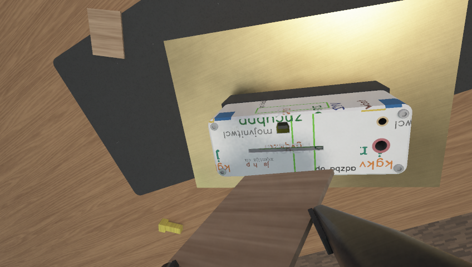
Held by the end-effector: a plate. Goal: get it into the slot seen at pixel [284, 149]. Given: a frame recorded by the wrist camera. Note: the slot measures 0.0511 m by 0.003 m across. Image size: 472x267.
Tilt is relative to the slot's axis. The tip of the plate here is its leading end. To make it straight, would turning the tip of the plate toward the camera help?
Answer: No
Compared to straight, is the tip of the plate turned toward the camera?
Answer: Yes
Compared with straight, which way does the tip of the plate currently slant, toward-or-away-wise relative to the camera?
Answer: Toward the camera
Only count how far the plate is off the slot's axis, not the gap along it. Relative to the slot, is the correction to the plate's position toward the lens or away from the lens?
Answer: Away from the lens
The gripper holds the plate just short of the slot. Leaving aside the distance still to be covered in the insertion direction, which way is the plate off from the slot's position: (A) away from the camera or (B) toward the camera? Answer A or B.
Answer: B
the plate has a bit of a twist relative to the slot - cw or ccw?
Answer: ccw
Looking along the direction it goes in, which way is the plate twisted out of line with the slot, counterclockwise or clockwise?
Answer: It's twisted 16.6° counterclockwise out of line.
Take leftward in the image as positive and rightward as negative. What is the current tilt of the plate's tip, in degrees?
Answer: -19.6°
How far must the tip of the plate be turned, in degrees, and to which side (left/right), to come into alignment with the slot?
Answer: 19.6 degrees, left
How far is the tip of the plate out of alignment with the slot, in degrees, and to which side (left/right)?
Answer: 19.6 degrees, right
